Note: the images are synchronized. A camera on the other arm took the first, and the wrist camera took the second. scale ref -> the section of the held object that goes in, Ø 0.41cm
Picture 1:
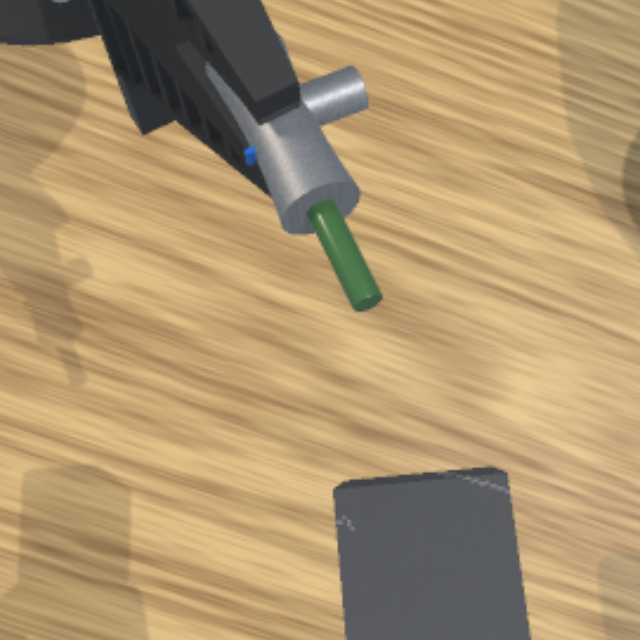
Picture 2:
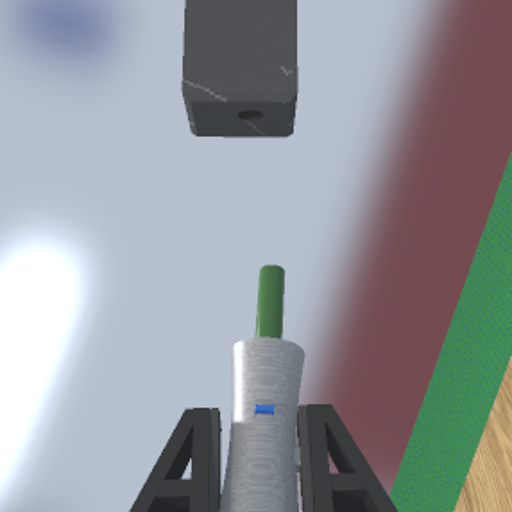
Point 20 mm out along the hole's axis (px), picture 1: (381, 341)
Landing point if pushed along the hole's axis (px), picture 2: (272, 113)
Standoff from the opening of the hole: 27.1 mm
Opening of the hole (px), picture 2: (250, 115)
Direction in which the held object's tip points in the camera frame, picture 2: [0.05, -0.81, 0.59]
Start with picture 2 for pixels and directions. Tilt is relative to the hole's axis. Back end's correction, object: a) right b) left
a
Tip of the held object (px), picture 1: (368, 303)
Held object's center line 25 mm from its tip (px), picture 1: (287, 141)
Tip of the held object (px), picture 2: (272, 270)
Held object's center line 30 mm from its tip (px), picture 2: (261, 459)
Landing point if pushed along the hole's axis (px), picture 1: (390, 510)
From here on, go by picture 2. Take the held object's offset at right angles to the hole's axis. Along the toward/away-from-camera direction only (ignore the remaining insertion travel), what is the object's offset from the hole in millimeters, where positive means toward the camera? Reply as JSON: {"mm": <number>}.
{"mm": 0.9}
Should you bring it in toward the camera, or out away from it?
Out away from it
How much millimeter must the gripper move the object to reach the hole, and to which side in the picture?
3.7 mm to the left
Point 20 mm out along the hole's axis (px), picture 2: (249, 229)
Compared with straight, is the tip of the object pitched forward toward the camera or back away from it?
The tip is pitched back away from the camera.
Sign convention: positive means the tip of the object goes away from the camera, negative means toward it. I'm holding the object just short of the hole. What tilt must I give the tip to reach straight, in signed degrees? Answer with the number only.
-20
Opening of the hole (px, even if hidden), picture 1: (398, 501)
